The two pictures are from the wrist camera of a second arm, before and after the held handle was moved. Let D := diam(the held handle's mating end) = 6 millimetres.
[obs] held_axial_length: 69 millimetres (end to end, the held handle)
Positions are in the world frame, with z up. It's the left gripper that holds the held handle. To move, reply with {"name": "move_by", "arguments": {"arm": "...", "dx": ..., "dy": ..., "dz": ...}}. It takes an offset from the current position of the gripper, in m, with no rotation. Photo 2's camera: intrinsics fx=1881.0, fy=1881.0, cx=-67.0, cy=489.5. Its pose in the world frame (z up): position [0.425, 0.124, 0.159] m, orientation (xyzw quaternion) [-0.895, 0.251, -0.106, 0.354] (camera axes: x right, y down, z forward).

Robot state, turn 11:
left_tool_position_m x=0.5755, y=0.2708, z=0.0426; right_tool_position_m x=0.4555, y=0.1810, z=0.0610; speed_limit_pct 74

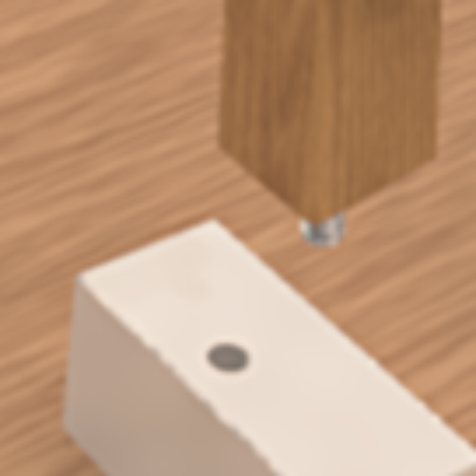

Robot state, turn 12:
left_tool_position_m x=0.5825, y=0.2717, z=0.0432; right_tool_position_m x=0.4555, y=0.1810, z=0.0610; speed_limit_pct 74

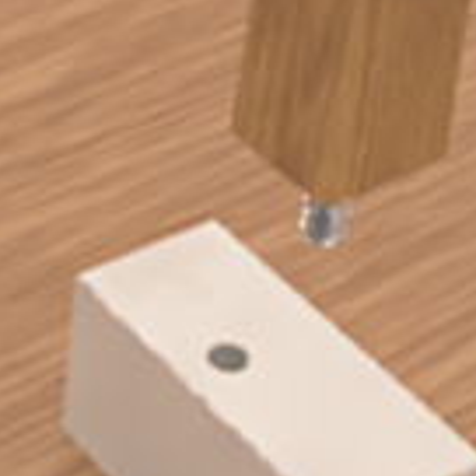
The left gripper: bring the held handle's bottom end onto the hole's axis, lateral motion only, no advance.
{"name": "move_by", "arguments": {"arm": "left", "dx": -0.0043, "dy": 0.0100, "dz": 0.0000}}
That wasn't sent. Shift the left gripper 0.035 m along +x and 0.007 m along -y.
{"name": "move_by", "arguments": {"arm": "left", "dx": 0.0350, "dy": -0.0070, "dz": 0.0000}}
